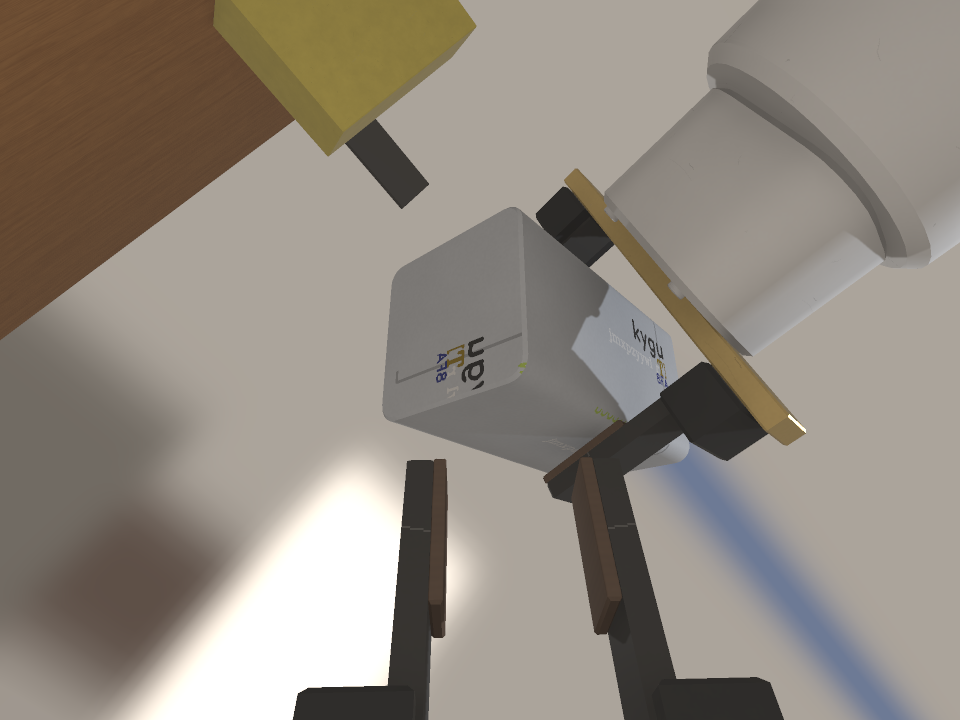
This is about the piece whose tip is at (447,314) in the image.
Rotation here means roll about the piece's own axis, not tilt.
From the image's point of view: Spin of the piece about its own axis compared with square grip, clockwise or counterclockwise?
Clockwise
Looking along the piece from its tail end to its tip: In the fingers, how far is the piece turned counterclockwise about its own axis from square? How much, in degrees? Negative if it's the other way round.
+24.2
